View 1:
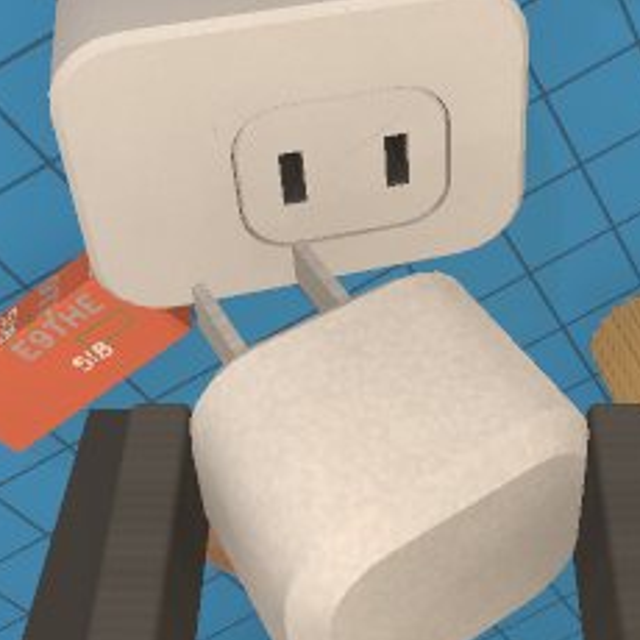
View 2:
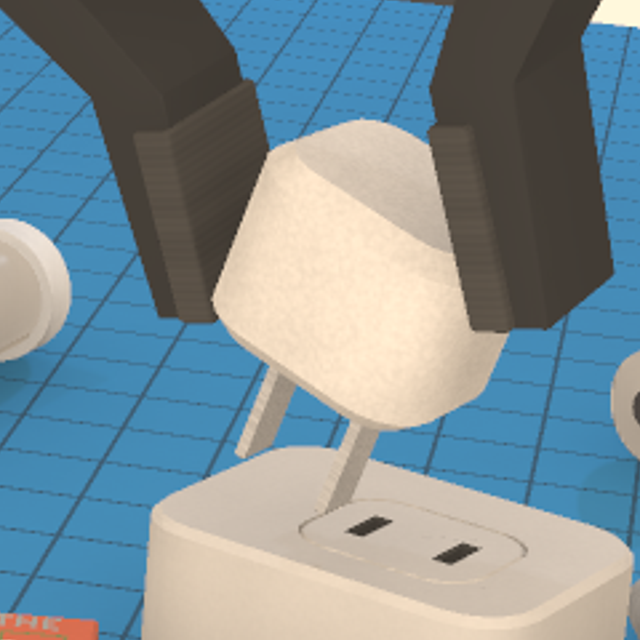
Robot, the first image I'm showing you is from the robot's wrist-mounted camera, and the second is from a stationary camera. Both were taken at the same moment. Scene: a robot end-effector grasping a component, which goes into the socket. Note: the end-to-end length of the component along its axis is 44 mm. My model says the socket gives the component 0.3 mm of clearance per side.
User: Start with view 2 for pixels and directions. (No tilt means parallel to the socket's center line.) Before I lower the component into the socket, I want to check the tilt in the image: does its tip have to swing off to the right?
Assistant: Yes
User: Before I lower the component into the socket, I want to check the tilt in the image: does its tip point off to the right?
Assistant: No
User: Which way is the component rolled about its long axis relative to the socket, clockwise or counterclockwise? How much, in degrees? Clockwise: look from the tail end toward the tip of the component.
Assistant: 0 degrees
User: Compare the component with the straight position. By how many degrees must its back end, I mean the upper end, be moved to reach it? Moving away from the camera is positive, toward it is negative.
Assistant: +11°
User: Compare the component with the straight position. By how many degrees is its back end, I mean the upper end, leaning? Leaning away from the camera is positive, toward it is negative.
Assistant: -11°
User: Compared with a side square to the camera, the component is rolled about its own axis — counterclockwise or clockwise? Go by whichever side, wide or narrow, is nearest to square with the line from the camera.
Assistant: clockwise
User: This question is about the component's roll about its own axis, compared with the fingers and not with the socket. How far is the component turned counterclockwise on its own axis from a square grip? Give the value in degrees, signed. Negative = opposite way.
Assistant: 2
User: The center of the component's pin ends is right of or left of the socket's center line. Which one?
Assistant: left
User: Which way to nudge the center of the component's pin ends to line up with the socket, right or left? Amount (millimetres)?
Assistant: right, 15.7 mm
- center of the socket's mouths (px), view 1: [345, 169]
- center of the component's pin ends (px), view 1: [249, 279]
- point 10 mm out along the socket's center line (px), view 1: [362, 222]
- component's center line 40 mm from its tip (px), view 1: [442, 548]
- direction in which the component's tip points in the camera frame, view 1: [-0.53, -0.47, 0.71]
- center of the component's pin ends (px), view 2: [291, 479]
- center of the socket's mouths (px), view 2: [412, 539]
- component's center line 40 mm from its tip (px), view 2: [403, 210]
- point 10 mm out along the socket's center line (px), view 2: [420, 464]
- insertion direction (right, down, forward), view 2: [-0.08, 0.96, 0.27]
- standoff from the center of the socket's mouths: 6.7 mm
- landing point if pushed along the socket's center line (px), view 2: [287, 529]
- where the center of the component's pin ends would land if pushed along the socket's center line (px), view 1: [243, 242]
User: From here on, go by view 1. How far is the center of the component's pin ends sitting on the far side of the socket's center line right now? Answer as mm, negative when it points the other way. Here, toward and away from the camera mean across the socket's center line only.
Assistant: 7.2
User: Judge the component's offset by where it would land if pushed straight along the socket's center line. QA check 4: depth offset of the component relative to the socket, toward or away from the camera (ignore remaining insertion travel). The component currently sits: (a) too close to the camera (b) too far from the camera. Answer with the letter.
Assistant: b
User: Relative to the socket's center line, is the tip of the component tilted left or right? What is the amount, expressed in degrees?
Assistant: left, 19 degrees
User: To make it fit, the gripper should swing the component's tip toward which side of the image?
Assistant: Right
